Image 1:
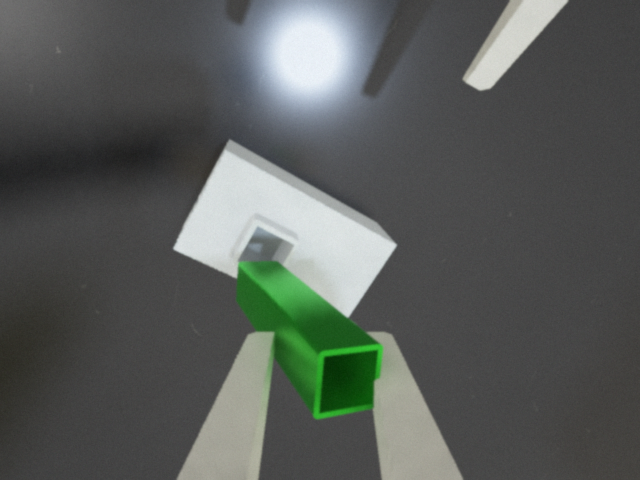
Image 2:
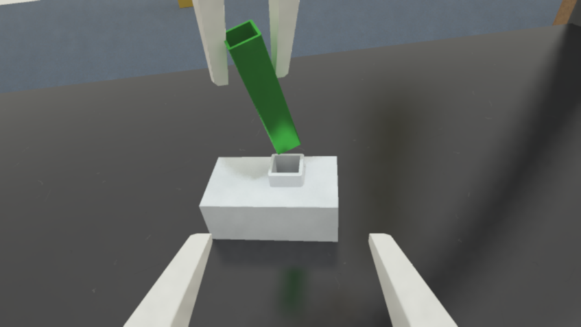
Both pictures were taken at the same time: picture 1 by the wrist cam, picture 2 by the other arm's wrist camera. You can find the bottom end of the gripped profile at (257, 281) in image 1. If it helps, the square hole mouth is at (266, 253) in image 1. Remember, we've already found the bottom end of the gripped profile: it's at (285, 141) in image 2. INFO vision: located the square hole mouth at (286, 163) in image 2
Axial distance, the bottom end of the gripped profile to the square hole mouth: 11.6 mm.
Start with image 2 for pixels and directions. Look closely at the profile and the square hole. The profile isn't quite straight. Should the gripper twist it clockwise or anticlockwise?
clockwise
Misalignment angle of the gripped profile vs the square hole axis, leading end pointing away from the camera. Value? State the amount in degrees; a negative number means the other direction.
12
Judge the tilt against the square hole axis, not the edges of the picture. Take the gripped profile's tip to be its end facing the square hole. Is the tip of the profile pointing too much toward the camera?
No
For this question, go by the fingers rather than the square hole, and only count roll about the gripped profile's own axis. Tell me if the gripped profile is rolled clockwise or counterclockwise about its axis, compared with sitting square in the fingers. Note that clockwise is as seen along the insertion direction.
clockwise
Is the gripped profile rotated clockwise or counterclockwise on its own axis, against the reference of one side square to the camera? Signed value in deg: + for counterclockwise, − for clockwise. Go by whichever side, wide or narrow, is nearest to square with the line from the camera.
4
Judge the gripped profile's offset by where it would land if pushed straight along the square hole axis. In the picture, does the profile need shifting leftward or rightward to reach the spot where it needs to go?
It needs shifting leftward.
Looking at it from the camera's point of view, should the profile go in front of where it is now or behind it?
front
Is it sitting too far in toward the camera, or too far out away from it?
Too far out away from it
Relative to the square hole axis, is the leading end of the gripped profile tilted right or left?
right
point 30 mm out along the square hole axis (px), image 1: (269, 288)
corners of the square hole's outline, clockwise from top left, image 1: (257, 225), (294, 244), (274, 278), (236, 261)
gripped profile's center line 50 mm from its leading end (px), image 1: (310, 339)
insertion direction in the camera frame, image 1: [-0.15, -0.34, 0.93]
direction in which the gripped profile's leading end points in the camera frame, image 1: [-0.40, -0.20, 0.90]
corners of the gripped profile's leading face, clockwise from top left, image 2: (269, 138), (292, 127), (301, 143), (278, 155)
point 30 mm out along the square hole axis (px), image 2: (280, 121)
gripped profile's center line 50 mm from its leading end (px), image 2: (257, 73)
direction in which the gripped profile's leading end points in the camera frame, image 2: [0.25, 0.57, 0.78]
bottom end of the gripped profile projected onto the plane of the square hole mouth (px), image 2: (287, 156)
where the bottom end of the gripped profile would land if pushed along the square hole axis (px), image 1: (257, 268)
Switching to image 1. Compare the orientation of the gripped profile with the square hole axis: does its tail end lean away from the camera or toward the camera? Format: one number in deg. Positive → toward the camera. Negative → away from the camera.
7
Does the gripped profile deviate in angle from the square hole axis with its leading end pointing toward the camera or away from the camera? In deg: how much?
away, 7°
